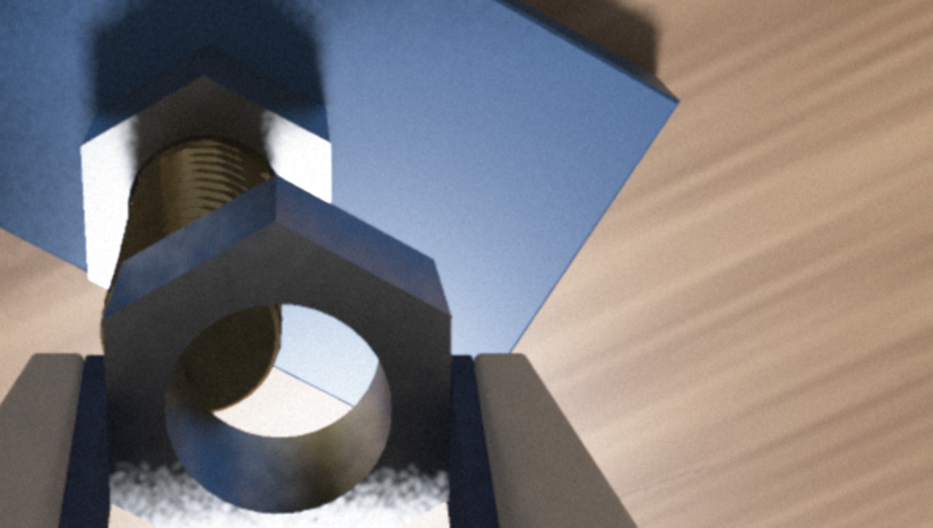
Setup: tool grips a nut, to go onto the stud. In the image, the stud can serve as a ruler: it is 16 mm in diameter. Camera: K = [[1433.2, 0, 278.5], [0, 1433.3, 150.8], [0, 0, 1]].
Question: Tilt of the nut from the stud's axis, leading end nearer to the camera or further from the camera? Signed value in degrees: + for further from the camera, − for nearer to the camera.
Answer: 4
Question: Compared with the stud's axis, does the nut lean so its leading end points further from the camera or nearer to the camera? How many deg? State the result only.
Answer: 4° further
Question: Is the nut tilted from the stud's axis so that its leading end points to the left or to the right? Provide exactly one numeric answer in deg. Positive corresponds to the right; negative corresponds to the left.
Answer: 1
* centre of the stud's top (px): [190, 336]
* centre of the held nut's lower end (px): [279, 343]
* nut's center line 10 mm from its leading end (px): [278, 391]
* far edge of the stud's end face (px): [185, 413]
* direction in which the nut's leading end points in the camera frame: [0.01, -0.24, 0.97]
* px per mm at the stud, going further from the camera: 10.8
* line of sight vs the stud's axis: 26°
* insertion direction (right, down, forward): [0.00, -0.31, 0.95]
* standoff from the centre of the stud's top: 1 mm
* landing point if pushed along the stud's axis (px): [279, 337]
